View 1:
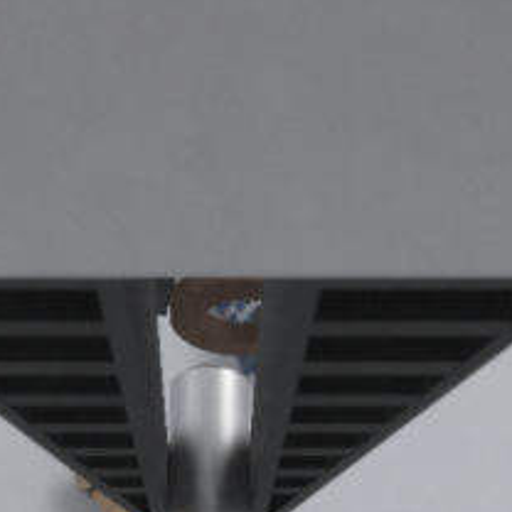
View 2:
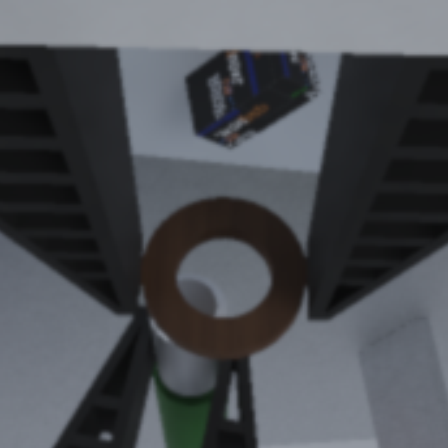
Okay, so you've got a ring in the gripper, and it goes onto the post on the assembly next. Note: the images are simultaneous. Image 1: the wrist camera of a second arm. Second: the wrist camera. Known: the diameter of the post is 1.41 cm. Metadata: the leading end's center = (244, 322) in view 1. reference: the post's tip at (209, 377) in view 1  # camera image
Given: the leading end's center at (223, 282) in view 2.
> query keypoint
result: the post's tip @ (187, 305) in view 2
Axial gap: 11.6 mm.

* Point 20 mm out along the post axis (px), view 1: (210, 280)
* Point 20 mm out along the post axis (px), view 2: (185, 256)
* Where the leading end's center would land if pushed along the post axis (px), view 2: (222, 308)
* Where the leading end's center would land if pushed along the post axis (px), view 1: (244, 379)
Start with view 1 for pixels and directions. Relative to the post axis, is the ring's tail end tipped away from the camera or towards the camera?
Towards
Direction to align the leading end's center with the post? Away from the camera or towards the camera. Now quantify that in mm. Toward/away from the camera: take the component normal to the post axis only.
0.8 mm towards
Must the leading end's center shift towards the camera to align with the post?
Yes
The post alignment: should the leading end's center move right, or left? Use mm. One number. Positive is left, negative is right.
6.2
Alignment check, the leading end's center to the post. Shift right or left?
Left
